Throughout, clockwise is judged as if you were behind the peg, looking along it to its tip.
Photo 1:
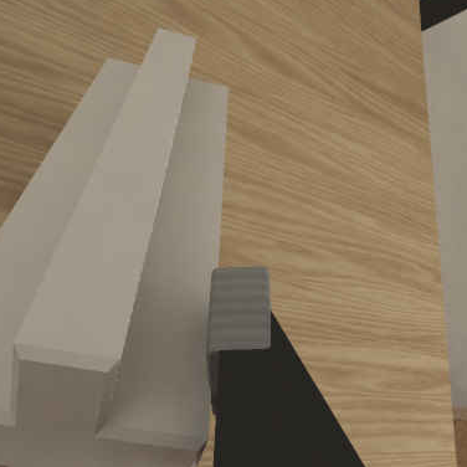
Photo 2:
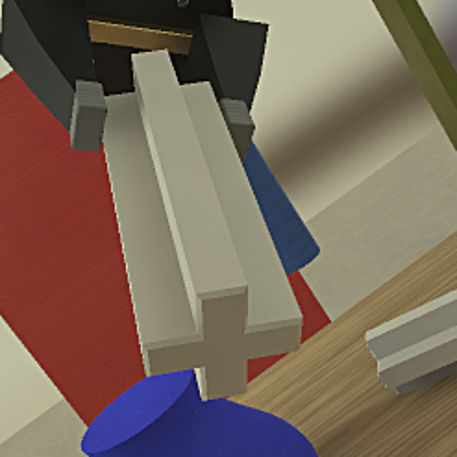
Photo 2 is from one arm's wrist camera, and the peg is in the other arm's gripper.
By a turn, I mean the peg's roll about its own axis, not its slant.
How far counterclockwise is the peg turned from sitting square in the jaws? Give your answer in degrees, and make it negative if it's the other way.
-17
